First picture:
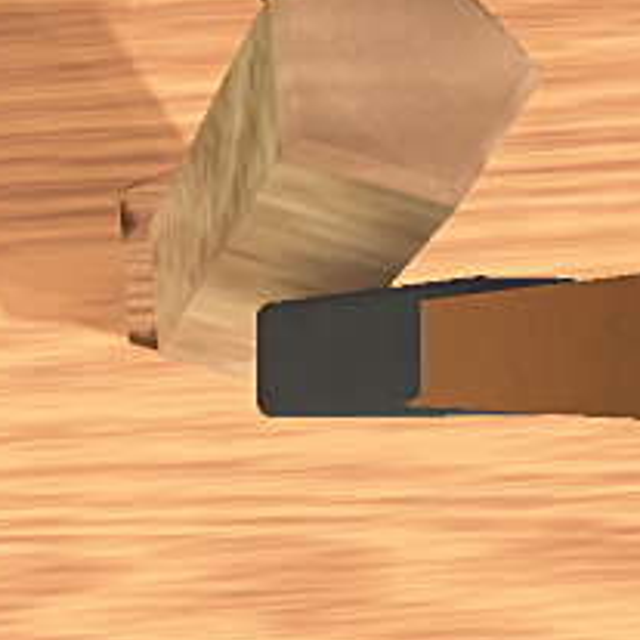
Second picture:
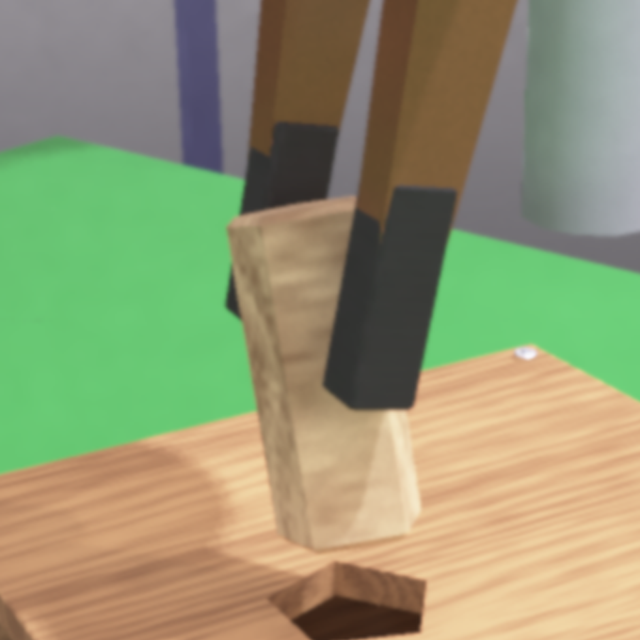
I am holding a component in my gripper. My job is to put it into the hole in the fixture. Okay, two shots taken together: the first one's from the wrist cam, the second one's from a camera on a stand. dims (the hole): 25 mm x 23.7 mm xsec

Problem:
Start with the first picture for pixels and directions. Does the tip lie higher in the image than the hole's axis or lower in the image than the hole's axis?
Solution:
Lower
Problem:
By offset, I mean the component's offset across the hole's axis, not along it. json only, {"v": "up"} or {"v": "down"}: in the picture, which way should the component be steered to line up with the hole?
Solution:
{"v": "up"}
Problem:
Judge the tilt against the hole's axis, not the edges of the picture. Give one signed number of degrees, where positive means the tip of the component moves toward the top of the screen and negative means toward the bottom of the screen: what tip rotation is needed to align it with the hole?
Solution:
17
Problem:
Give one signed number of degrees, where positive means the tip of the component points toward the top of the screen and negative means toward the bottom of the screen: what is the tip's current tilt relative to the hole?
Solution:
-17
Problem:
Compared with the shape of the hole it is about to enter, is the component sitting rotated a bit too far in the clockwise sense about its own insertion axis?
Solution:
Yes
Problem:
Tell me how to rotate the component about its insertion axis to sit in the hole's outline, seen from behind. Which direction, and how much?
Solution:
Counterclockwise, 4 degrees
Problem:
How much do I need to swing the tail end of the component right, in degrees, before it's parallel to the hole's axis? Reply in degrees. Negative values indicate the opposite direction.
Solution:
1
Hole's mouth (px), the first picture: [227, 260]
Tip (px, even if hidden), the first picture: [246, 293]
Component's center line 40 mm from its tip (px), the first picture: [370, 110]
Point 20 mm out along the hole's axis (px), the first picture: [283, 242]
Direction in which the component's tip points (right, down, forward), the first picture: [-0.03, 0.28, 0.96]
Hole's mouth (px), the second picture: [352, 602]
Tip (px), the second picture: [353, 535]
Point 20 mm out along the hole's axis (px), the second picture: [351, 483]
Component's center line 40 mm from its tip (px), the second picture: [309, 260]
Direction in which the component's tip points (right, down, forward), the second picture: [0.17, 0.97, 0.17]
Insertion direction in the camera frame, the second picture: [0.05, 0.90, 0.42]
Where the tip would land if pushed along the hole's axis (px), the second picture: [354, 618]
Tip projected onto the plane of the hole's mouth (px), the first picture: [209, 302]
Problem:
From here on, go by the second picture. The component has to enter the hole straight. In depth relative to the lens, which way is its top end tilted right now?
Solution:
Away from the lens
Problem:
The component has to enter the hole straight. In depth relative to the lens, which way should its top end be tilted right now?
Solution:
Toward the lens
